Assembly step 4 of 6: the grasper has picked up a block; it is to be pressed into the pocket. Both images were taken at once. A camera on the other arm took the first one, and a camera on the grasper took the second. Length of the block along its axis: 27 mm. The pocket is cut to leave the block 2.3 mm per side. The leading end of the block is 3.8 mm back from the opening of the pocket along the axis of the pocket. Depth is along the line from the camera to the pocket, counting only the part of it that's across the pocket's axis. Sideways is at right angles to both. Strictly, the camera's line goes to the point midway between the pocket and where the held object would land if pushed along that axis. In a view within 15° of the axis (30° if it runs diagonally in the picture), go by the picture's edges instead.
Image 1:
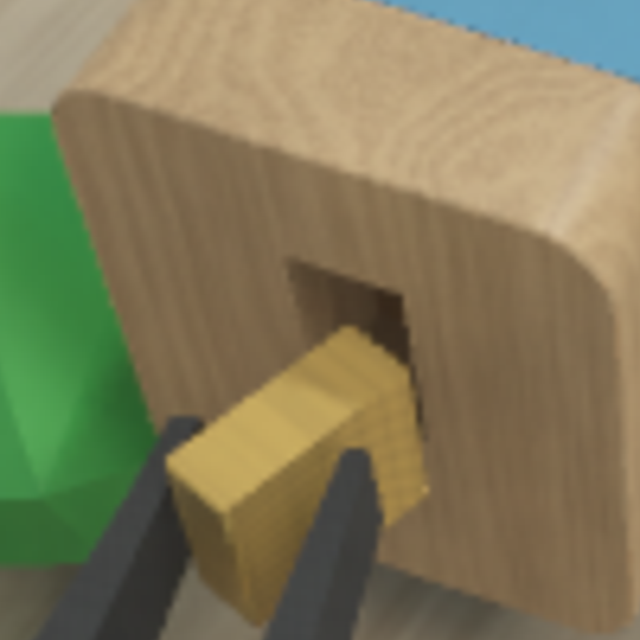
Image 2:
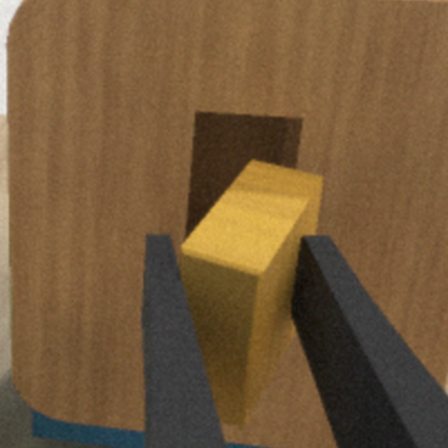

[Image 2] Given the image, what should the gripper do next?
Tilt the block's rear end 20.0° to the right and 5.2° away from the viewer, pivoting on its leading end. Move the block 4.9 mm to the left and 4.4 mm toward the viewer. Then push it straight in.
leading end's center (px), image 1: x=391, y=409
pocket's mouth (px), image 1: x=358, y=353
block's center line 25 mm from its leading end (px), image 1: x=225, y=537
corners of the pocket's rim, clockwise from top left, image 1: x=283, y=255, x=401, y=293, x=428, y=443, x=319, y=407
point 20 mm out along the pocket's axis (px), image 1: x=277, y=483
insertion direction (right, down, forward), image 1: [0.34, -0.78, 0.52]
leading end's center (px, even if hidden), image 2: x=278, y=238
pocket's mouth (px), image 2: x=239, y=201
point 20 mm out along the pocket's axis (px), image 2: x=245, y=281
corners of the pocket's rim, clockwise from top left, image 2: x=195, y=111, x=303, y=118, x=280, y=285, x=182, y=275
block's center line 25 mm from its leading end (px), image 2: x=217, y=333
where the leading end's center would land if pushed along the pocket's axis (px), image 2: x=277, y=224
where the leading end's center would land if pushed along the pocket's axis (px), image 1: x=406, y=386

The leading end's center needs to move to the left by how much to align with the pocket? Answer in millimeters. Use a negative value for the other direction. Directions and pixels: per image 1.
6.5

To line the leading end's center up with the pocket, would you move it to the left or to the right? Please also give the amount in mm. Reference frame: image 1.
left, 6.5 mm
